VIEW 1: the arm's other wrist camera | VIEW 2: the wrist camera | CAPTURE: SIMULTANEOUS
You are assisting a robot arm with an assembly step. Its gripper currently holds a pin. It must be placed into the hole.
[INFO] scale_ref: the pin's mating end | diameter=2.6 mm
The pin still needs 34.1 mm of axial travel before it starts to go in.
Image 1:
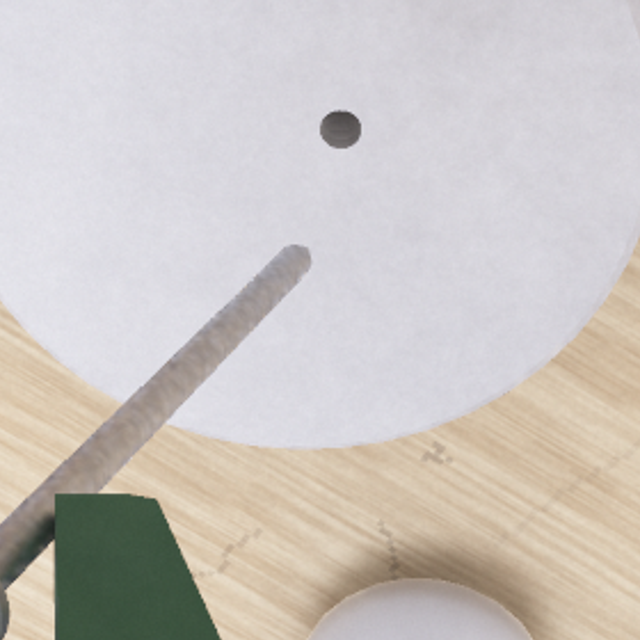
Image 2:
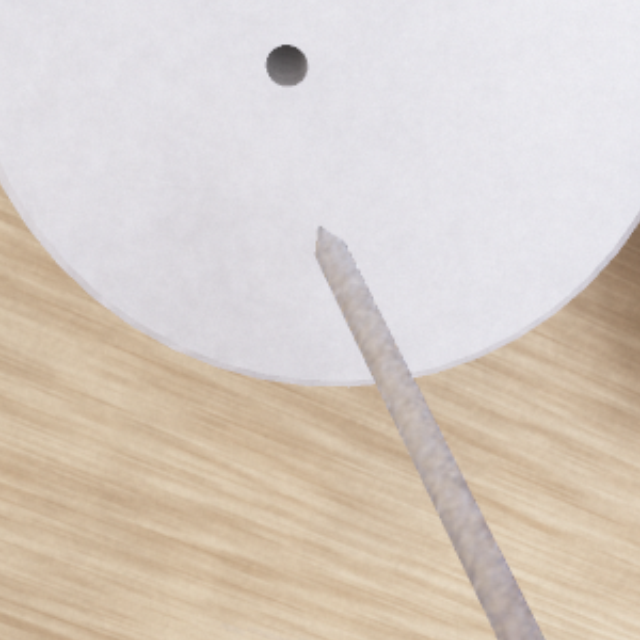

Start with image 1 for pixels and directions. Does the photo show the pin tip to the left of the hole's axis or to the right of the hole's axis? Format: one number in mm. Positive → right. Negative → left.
-0.9
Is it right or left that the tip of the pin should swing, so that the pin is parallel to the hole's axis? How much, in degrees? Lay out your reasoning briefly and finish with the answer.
Tip at (306, 249)
50 mm back along its center line: (106, 452)
If it were straight, that would be at (230, 627)
The difference has a component of 153.7 px left
At about 17.55 px/mm, that's 153.7 / 17.55 = 8.8 mm
Its tail end leans asin(8.8 / 50) = 10° that way, so its tip points right
Final answer: 10 degrees left
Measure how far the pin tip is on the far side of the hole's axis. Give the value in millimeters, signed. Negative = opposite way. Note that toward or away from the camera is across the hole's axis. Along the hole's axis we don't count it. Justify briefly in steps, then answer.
Image 1: tip at (306, 249), hole at (340, 129)
Image 2: tip at (319, 228), hole at (286, 65)
Let g be the gap along the axis, d the offset away from image 1's camera, and s the offset to the right in image 1
s ≈ -0.9 mm
In image 1 it looks 9.4 mm out along the axis: 0.39 g + 0.92 d = 9.4
In image 2 it looks 12.2 mm out along the axis: 0.23 g - 0.94 d - 0.24 s = 12.2
Solving: g = 34.4 mm, d = -4.3 mm
Final answer: -4.3
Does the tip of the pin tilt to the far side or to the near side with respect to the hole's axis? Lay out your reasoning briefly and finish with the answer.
Tip at (306, 249)
50 mm back along its center line: (106, 452)
If it were straight, that would be at (230, 627)
The difference has a component of 131.1 px to the near side
At about 14.51 px/mm, that's 131.1 / 14.51 = 9.0 mm
Its tail end leans asin(9.0 / 50) = 10° that way, so its tip points to the far side
Final answer: Far side
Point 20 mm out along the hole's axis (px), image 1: (322, 223)
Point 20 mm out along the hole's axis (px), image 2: (299, 123)
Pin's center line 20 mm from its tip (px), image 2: (386, 364)
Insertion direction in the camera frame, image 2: [-0.20, -0.47, 0.86]
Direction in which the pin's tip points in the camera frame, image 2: [-0.34, -0.61, 0.71]
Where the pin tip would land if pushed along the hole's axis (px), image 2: (295, 114)
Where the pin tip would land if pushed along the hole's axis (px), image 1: (339, 83)
